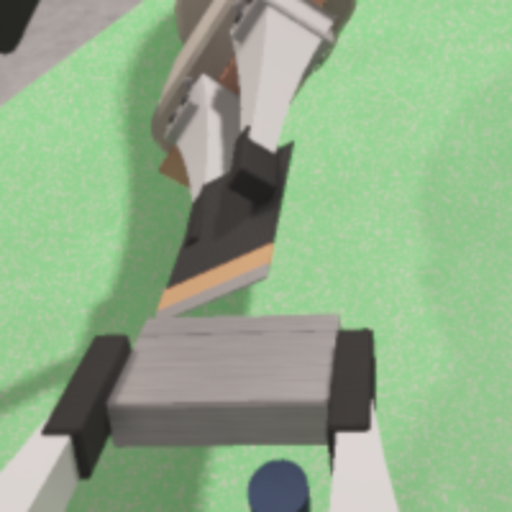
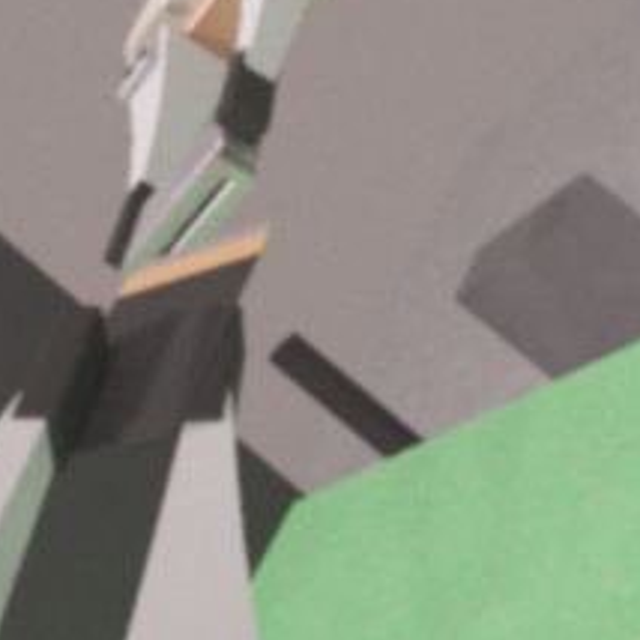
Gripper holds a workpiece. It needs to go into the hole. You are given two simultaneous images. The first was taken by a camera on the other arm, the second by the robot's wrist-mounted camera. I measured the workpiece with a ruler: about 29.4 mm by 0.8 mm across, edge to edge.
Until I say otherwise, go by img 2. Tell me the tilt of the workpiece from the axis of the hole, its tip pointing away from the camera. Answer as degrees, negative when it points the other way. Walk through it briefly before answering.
If it were straight, the workpiece would be seen about 40° from end-on
It's seen about 38° from end-on
Its rear end leans 40 - 38 = 2° toward the camera, so its tip points away from the camera
So: +2
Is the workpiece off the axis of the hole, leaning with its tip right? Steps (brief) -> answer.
Tip at (205, 244)
50 mm back along its center line: (85, 451)
If it were straight, that would be at (147, 487)
The difference has a component of 68.6 px left
At about 7.56 px/mm, that's 68.6 / 7.56 = 9.1 mm
Its rear end leans asin(9.1 / 50) = 10° that way, so its tip points right
So: yes
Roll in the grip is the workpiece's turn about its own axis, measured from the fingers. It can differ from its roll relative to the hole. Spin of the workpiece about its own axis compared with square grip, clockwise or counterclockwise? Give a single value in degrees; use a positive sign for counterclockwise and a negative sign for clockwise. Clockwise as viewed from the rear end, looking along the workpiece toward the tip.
+24
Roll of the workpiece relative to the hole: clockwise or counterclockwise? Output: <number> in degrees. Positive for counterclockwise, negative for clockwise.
-26
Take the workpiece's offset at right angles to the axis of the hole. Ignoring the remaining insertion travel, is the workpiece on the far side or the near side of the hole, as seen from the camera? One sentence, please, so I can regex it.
It is on the near side.
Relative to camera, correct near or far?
Far
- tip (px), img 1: (208, 302)
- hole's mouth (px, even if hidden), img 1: (244, 335)
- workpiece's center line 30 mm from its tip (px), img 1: (234, 211)
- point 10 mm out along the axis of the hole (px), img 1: (253, 305)
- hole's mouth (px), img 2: (184, 230)
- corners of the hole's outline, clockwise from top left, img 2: (222, 177), (231, 183), (149, 279), (141, 275)
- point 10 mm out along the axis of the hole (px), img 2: (175, 264)
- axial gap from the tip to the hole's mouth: 13.0 mm
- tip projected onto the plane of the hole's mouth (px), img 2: (215, 200)
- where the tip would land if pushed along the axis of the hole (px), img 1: (194, 341)
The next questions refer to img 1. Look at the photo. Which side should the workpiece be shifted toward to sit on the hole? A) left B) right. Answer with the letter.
B
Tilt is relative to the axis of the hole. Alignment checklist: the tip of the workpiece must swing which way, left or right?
left
